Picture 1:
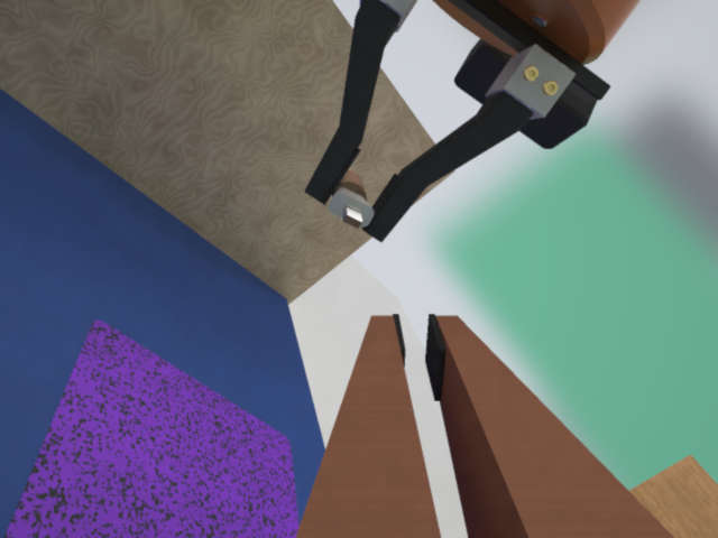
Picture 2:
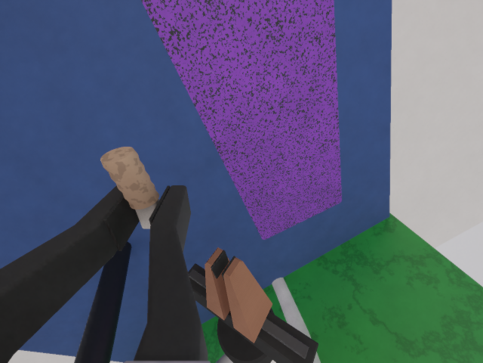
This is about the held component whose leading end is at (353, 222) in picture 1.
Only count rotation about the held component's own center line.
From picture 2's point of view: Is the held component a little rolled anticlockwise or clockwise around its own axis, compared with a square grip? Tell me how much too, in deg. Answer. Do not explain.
6 degrees clockwise
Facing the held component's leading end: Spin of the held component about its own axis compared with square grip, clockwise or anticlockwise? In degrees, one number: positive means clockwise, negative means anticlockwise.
-6
